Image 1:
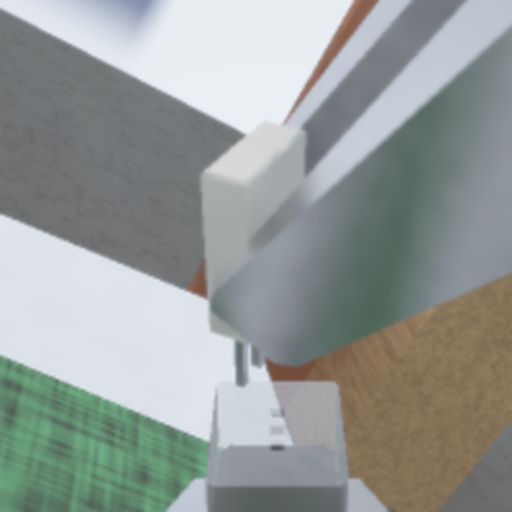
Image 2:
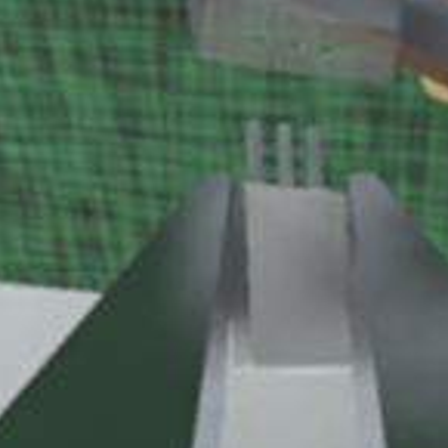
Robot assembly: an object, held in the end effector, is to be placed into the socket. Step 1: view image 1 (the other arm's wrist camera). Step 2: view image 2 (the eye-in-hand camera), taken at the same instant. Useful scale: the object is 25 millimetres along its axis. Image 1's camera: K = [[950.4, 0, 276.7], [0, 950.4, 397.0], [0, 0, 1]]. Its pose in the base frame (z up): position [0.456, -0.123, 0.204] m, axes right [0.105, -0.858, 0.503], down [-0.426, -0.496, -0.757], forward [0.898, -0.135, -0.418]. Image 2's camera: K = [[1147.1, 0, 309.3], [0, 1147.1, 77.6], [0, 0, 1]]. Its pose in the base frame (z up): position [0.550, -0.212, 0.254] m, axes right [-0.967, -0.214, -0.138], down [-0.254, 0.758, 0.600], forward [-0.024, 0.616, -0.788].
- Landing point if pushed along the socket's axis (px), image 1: [258, 428]

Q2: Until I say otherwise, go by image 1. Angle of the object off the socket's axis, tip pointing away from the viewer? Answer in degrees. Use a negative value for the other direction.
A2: 12

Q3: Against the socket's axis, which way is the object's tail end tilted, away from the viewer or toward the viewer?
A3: Toward

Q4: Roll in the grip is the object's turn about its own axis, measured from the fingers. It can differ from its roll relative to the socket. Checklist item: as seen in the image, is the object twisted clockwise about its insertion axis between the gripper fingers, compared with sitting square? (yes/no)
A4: Yes

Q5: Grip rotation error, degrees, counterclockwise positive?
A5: -27°
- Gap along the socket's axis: 8 mm
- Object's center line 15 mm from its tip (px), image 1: [256, 246]

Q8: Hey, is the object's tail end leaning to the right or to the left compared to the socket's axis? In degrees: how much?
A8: 0°
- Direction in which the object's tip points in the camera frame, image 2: [-0.06, -0.92, 0.38]
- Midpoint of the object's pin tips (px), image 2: [283, 125]
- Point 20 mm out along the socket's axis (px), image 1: [277, 261]
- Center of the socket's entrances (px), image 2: [293, 46]
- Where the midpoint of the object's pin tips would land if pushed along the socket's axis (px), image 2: [294, 53]

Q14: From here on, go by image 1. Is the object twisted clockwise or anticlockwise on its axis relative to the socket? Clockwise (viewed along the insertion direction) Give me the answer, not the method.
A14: Clockwise
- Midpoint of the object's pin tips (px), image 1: [258, 364]
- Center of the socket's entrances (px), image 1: [277, 428]
